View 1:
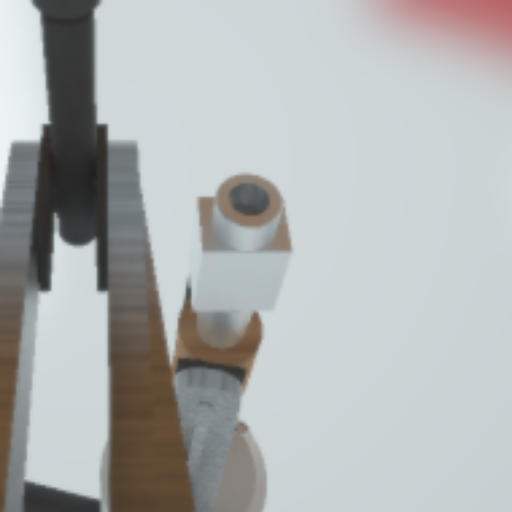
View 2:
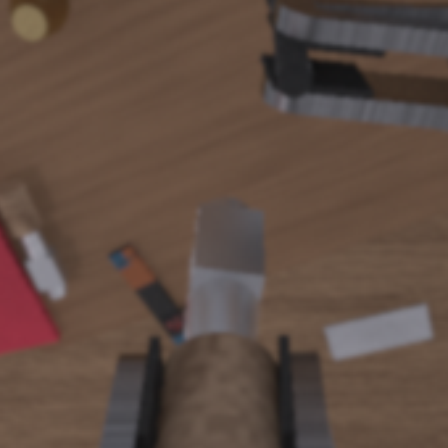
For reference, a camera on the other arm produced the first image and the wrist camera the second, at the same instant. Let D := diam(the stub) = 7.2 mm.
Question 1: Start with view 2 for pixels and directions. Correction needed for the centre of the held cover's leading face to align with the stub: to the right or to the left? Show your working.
Leading end at (225, 221), stub at (295, 83)
Gap along the axis ≈ 1.7 mm
Pushed straight on, it lands at (226, 217)
Its miss has a component of 72.8 px to the left
Scale that way ≈ 4.77 px/mm
Offset = 72.8 / 4.77 = 15.3 mm
=> Right
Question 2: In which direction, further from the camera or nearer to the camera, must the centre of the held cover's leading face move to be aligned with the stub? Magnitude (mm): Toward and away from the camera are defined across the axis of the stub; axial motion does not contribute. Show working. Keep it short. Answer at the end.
View 2: leading end at (225, 221), stub at (295, 83)
View 1: leading end at (249, 199), stub at (78, 234)
Let g be the gap along the axis, d the offset away from view 2's camera, and s the offset to the right in view 2
s ≈ -15.2 mm
In view 2 it looks 26.1 mm out along the axis: 0.38 g + 0.92 d + 0.11 s = 26.1
In view 1 it looks -4.9 mm out along the axis: 0.56 g + 0.22 d + 0.8 s = -4.9
Solving: g = 1.3 mm, d = 29.6 mm
=> 29.6 mm nearer
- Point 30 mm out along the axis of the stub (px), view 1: (82, 314)
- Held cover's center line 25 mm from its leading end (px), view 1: (233, 269)
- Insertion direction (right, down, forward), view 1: [0.00, -0.63, -0.78]
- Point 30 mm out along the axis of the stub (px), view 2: (303, 154)
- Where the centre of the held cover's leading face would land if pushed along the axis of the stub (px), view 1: (250, 193)
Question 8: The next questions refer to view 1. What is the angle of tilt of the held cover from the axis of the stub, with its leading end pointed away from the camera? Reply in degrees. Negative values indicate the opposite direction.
0
